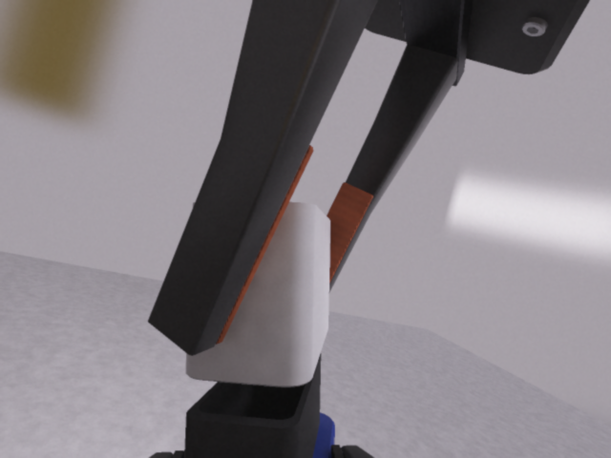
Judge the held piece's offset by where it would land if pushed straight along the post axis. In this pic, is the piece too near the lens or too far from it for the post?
Too far
